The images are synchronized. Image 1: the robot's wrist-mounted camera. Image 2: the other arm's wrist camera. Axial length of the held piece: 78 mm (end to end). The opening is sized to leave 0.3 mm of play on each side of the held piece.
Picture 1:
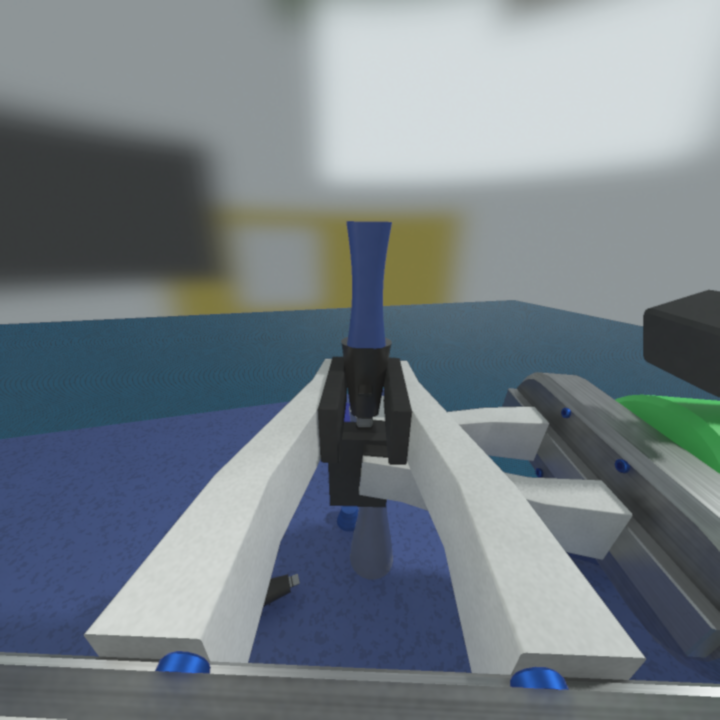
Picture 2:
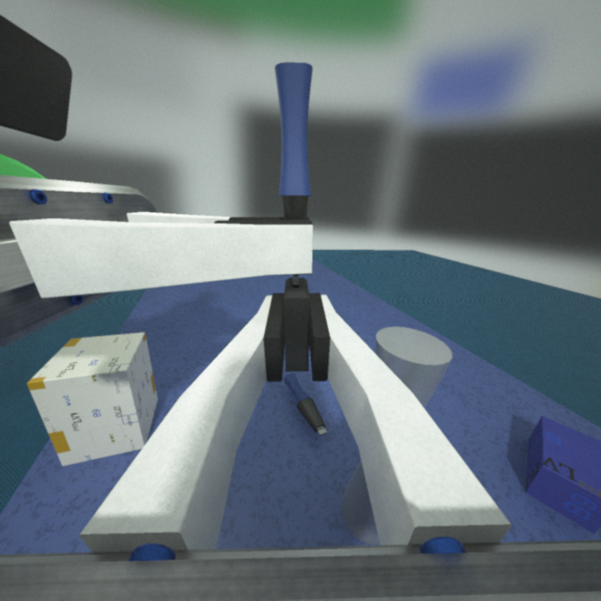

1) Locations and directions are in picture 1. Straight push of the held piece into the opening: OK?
Yes. It's lined up and straight, so slide it straight in.
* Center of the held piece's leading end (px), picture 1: (364, 425)
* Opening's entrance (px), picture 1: (364, 427)
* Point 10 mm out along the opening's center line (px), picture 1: (364, 407)
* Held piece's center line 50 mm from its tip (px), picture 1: (367, 310)
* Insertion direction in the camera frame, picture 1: [-0.01, 0.91, 0.42]
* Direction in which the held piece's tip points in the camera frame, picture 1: [-0.01, 0.91, 0.42]
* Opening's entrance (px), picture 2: (295, 285)
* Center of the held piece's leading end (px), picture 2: (295, 282)
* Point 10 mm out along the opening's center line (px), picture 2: (295, 264)
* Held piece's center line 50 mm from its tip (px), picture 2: (294, 163)
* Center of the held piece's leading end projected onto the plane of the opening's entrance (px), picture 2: (295, 285)
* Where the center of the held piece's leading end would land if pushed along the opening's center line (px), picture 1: (364, 427)
